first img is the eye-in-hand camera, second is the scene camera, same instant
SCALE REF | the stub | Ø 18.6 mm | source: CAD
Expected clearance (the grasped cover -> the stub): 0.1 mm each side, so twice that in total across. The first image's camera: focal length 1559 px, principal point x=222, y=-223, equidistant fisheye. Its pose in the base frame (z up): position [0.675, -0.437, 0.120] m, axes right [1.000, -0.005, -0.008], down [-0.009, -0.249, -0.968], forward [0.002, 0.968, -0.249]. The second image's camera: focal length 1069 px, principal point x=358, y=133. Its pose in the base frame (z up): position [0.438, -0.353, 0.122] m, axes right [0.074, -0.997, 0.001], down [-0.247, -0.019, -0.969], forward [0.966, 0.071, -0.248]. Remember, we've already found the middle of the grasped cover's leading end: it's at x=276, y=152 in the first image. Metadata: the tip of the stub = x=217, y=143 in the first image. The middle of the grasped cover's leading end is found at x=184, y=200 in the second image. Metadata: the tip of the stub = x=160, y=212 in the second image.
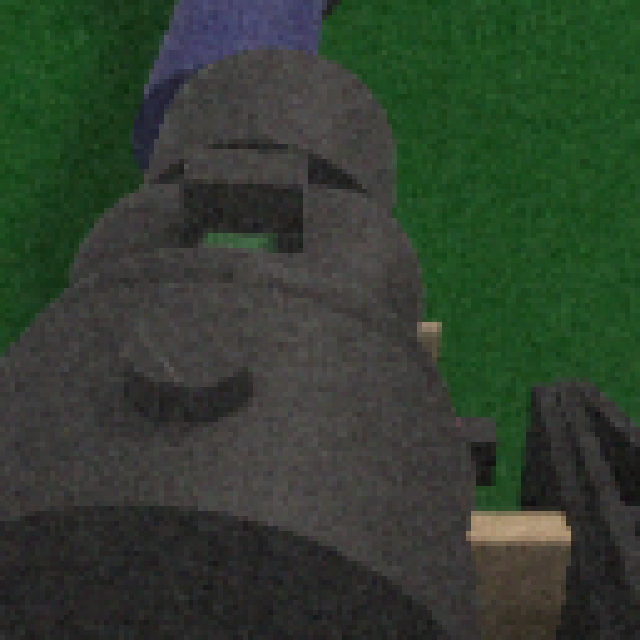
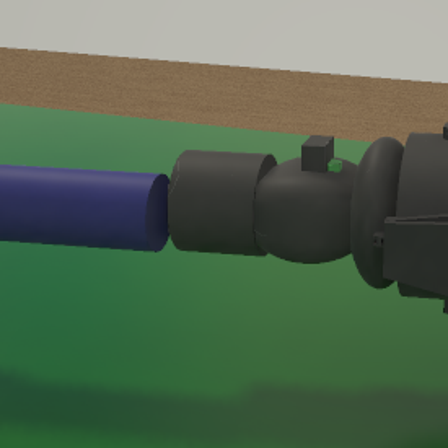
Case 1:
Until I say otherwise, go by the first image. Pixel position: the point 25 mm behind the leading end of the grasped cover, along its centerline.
x=254, y=281
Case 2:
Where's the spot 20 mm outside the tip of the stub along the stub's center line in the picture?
x=193, y=240
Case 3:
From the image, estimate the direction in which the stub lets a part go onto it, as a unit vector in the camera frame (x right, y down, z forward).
[0.11, -0.25, 0.96]
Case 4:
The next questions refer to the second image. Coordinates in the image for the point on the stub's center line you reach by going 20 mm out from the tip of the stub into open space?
x=241, y=218
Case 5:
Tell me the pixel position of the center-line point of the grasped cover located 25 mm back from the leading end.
x=284, y=206
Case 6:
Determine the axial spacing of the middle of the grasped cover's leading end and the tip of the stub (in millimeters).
3.7
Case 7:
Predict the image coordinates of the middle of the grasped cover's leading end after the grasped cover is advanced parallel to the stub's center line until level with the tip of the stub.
x=169, y=199
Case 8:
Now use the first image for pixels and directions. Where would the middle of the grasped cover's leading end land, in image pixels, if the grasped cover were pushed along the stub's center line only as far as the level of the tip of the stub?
x=279, y=135
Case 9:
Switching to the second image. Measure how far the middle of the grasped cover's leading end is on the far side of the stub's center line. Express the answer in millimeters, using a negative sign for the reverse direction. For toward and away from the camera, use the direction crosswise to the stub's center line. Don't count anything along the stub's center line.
5.8
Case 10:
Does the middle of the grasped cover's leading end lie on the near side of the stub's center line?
No
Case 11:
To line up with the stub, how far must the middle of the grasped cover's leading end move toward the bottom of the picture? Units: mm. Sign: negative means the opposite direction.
3.4
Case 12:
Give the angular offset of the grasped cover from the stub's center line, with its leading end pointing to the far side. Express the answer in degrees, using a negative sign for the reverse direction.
0
